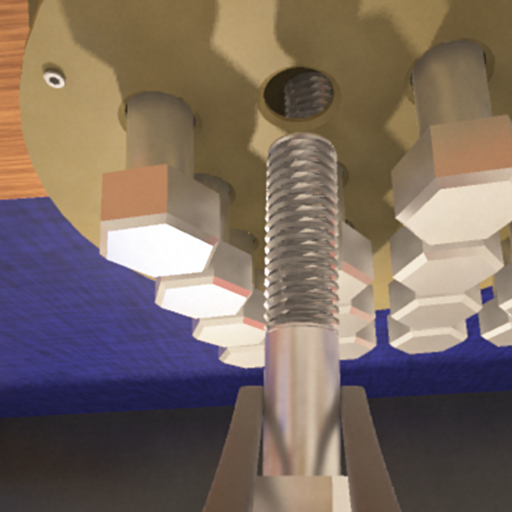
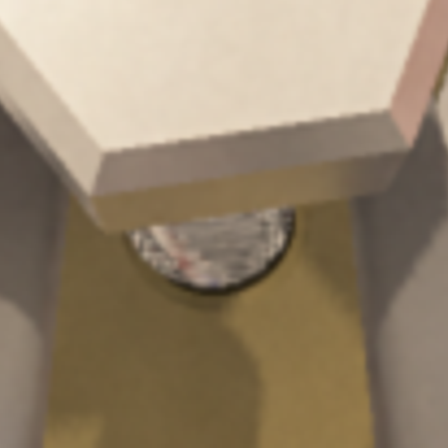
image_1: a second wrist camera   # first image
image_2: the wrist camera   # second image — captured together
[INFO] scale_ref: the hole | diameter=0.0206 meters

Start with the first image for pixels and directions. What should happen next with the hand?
Swing the gripped object's rear end 3 degrees right, pivoting on its tip. Move the gripped object 1 mm away from the camera. Then guide it straight in.
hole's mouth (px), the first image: (298, 100)
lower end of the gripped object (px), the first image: (301, 154)
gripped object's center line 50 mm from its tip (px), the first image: (301, 324)
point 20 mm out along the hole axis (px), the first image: (302, 161)
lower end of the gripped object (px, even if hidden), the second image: (208, 203)
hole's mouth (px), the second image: (215, 213)
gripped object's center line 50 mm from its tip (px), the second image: (208, 110)
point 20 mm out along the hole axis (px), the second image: (208, 191)
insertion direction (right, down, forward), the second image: [0.05, 0.23, 0.97]
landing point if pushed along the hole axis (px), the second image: (215, 223)
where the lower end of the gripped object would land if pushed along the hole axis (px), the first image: (299, 97)
